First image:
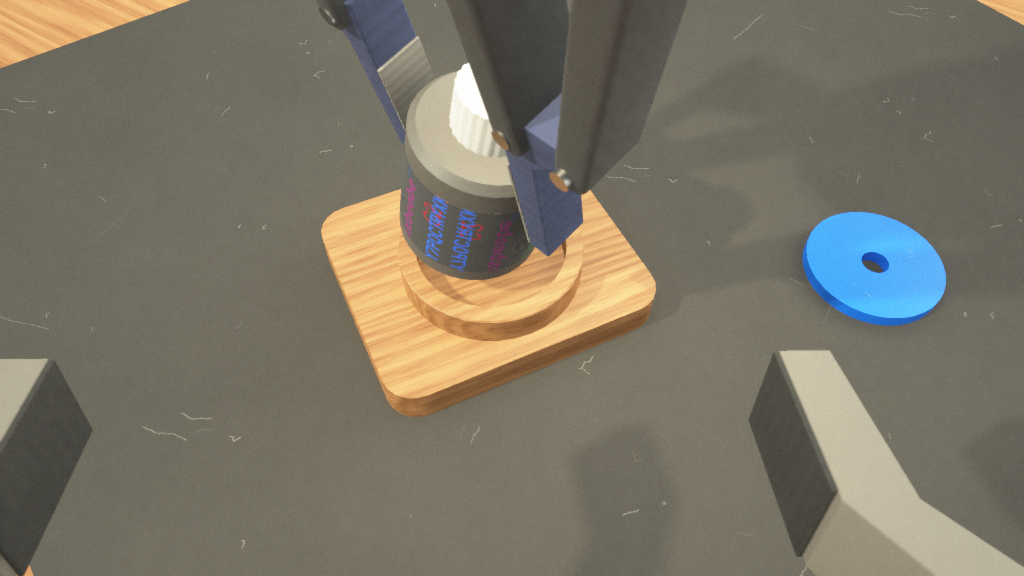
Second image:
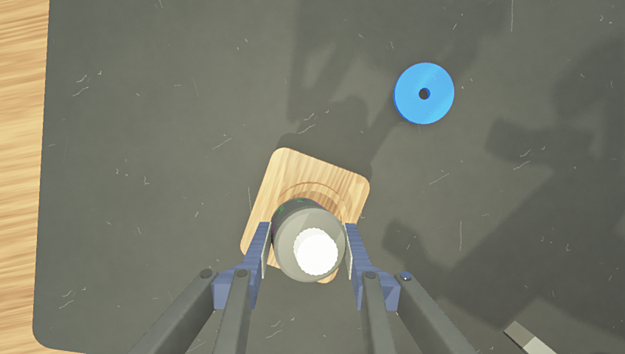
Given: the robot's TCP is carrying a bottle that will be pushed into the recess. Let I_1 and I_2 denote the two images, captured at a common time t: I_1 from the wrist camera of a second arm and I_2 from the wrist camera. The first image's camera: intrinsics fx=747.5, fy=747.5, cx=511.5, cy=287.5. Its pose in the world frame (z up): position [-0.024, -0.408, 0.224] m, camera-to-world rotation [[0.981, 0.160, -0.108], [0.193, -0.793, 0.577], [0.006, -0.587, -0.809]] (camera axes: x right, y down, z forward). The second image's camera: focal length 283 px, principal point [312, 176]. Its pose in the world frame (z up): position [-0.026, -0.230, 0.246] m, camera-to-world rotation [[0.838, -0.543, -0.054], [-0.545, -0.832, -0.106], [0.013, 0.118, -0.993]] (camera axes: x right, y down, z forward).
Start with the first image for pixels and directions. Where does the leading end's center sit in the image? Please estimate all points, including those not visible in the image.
[469, 223]
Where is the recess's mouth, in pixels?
[491, 244]
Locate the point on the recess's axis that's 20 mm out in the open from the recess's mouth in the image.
[490, 197]
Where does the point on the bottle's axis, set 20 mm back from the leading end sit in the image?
[478, 180]
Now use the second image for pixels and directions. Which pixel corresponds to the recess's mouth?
[310, 222]
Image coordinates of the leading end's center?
[299, 226]
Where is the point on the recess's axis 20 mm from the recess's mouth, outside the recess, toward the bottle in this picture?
[310, 231]
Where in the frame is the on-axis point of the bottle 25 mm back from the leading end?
[306, 237]
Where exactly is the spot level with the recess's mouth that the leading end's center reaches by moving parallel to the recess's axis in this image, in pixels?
[299, 224]
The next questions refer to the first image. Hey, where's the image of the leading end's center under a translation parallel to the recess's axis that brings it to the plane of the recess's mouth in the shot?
[470, 234]
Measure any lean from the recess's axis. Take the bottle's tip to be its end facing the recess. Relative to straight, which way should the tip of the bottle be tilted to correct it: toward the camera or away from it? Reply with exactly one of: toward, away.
toward
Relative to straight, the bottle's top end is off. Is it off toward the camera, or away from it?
toward
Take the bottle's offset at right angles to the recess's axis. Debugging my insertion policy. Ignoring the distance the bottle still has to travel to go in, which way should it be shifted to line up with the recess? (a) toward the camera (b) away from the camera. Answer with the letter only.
a
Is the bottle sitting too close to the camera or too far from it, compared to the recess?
Too far
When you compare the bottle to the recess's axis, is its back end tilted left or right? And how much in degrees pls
Right, 9 degrees
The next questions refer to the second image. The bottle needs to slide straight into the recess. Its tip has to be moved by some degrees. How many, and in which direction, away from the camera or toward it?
3 degrees, toward the camera.
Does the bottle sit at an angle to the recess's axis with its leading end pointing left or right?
Left
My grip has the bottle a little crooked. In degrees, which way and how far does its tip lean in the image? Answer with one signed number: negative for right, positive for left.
11°
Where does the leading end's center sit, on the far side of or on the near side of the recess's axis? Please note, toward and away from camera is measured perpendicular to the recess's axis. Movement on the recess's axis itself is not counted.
Far side
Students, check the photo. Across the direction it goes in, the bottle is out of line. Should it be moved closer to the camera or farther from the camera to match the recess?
Closer
